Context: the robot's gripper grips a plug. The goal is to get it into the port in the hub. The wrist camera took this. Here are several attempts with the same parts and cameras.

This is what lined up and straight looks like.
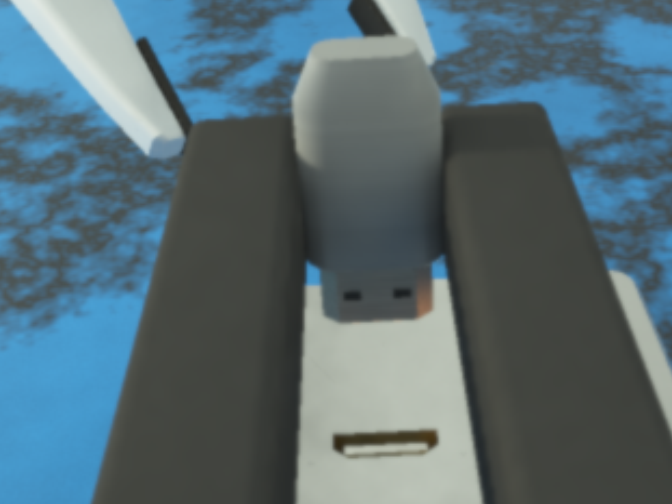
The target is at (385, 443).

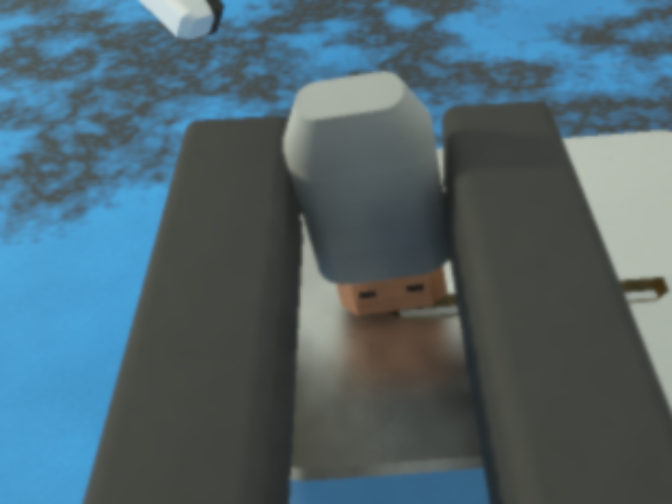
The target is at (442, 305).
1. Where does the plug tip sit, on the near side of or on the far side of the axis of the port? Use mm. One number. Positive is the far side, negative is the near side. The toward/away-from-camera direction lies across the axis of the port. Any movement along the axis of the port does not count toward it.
0.5
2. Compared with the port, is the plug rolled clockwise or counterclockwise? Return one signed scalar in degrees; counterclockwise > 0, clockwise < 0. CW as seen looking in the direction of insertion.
0

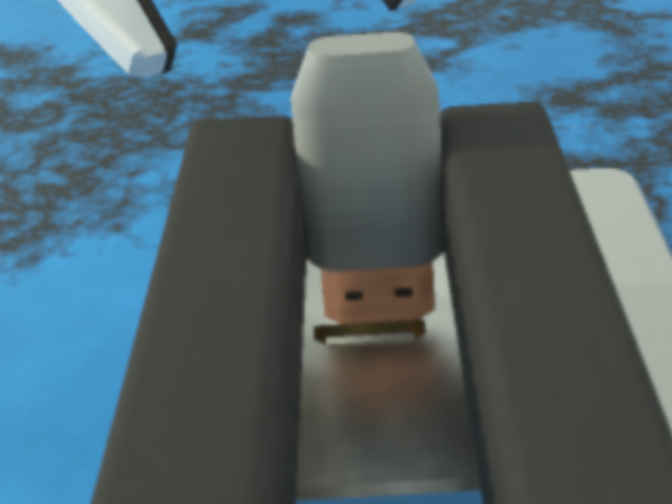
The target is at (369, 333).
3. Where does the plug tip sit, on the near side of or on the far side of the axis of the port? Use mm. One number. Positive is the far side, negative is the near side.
0.6
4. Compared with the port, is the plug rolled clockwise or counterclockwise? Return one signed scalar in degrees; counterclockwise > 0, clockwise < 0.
0

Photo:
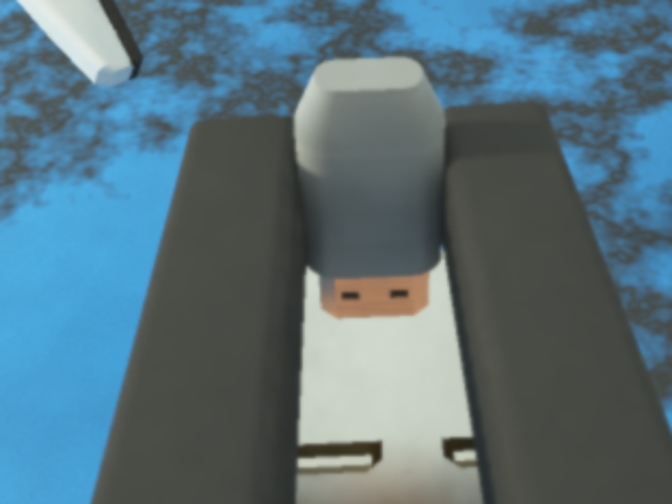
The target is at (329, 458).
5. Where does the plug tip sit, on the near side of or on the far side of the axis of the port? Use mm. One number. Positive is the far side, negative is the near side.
8.9
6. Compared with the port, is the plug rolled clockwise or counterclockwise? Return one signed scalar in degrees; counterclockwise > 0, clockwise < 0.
0

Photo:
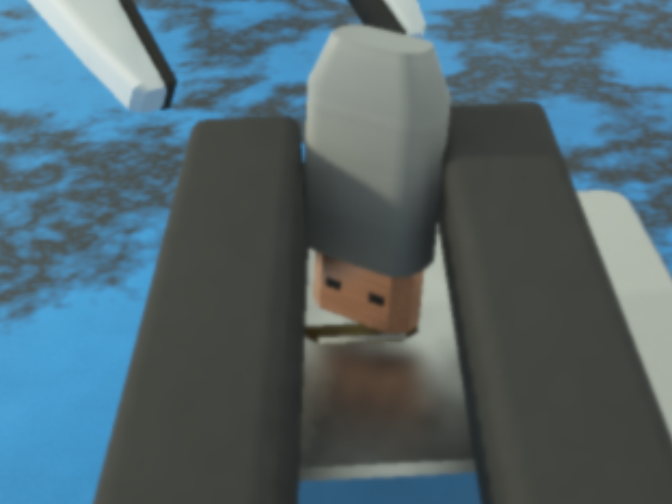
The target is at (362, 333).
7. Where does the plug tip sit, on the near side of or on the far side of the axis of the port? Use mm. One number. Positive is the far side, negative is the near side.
0.0
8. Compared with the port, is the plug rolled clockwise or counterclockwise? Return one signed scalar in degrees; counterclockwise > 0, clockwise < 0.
-32

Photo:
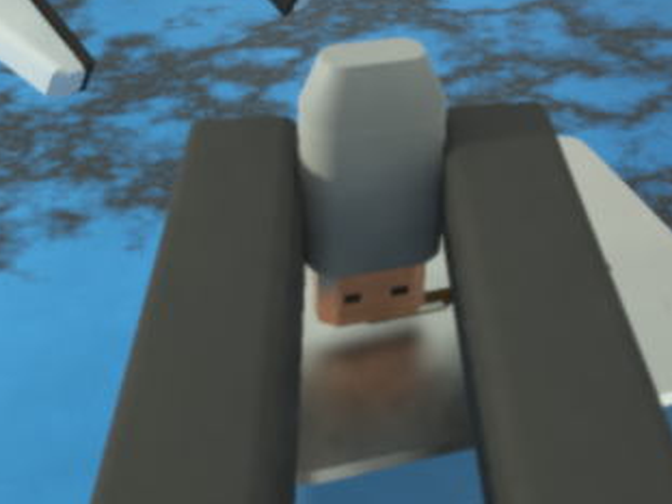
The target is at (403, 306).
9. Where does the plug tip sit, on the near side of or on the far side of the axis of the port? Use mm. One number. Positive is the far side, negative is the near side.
-4.0
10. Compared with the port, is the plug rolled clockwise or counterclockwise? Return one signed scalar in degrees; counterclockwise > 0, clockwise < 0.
1

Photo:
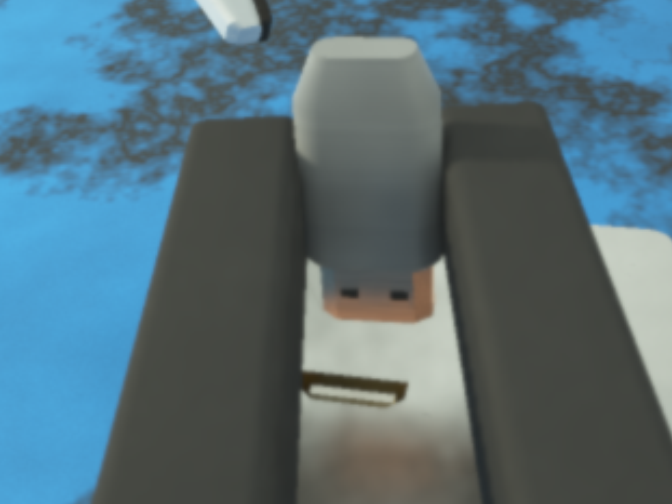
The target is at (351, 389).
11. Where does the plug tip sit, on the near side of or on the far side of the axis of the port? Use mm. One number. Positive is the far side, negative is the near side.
2.0
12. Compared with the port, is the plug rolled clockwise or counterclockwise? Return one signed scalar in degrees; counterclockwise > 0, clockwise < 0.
3

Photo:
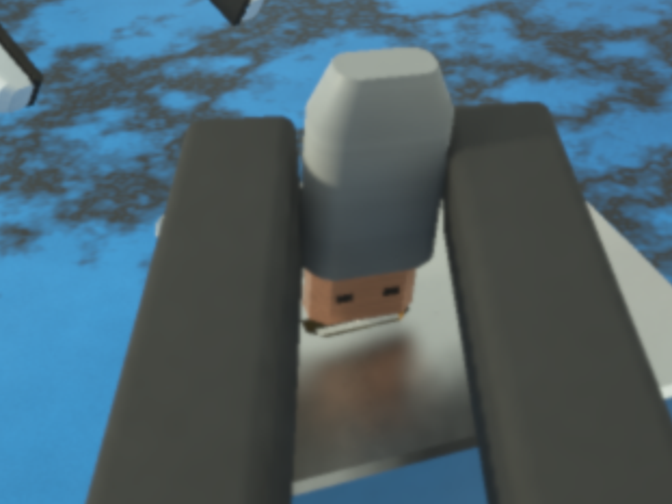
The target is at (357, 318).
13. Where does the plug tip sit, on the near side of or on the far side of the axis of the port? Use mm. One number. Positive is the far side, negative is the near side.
-2.4
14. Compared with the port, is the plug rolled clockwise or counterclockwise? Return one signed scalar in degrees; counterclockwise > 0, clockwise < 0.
1
